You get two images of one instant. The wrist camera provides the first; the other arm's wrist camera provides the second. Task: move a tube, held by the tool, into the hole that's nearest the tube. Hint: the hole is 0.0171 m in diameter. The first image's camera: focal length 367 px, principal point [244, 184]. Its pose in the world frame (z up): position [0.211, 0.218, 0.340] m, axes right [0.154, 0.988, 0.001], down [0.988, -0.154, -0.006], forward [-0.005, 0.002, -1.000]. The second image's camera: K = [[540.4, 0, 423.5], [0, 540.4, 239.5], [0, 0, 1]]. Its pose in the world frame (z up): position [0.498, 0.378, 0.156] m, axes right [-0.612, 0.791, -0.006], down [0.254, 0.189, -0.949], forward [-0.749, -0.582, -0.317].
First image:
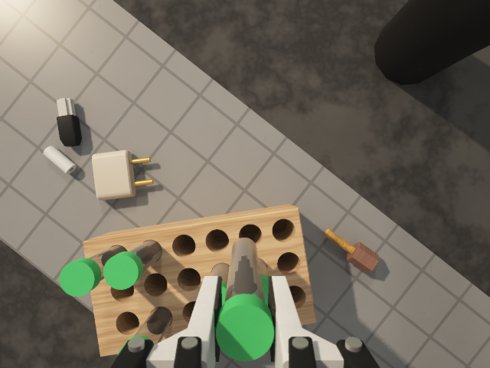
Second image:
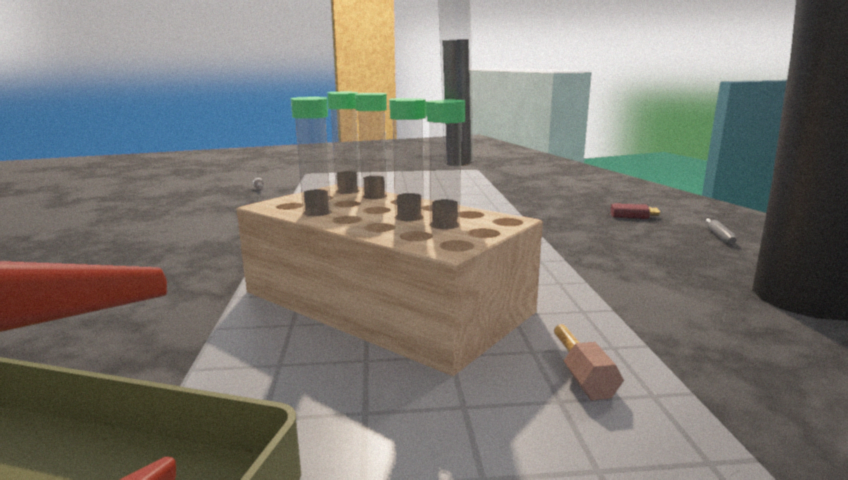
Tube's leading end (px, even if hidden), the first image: [244, 249]
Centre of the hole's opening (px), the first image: [250, 235]
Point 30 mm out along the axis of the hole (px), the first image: [251, 242]
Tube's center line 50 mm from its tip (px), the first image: [244, 272]
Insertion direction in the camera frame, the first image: [0.00, 0.01, 1.00]
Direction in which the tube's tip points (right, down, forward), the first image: [0.00, -0.06, 1.00]
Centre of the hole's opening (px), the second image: [469, 214]
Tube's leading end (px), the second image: [459, 163]
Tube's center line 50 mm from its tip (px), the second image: [456, 68]
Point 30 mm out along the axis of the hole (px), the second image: [471, 162]
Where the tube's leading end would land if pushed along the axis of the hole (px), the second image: [458, 214]
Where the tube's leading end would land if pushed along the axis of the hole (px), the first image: [244, 242]

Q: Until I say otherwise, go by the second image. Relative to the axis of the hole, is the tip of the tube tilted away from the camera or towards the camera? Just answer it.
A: Away

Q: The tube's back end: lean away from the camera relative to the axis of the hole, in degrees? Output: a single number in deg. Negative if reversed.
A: -3

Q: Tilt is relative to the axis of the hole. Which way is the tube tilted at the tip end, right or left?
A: Right

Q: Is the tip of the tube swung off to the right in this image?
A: Yes.
